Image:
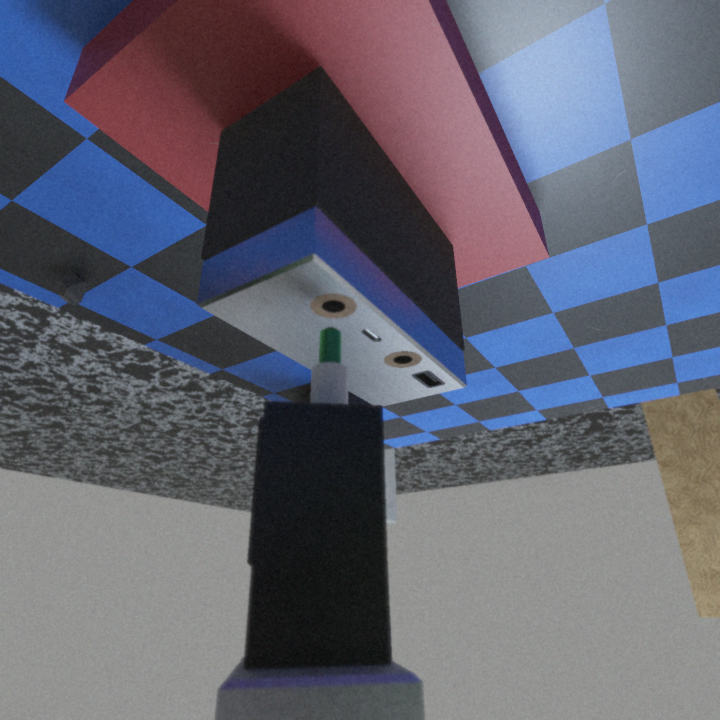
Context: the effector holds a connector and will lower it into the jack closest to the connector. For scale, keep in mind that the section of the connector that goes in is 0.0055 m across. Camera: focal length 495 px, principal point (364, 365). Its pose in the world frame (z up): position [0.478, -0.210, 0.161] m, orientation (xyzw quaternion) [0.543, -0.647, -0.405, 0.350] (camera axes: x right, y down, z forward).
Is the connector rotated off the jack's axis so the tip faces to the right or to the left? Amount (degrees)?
0°

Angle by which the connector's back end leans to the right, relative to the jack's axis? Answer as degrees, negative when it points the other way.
0

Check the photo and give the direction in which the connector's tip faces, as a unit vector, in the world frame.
[0.00, 0.00, -1.00]

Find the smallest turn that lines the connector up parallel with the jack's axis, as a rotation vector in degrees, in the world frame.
[0, 0, 0]

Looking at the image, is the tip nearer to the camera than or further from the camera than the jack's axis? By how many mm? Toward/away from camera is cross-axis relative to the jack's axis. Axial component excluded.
0 mm
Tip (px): (330, 330)
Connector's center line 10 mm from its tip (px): (330, 366)
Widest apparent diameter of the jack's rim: 24 px
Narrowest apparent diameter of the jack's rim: 13 px
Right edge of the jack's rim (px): (345, 306)
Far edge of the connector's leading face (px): (330, 334)
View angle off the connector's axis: 61°
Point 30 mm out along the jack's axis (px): (331, 415)
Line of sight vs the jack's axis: 58°
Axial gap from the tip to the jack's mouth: 7 mm
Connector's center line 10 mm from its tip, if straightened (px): (330, 366)
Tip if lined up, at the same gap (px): (333, 331)
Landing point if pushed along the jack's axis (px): (331, 305)
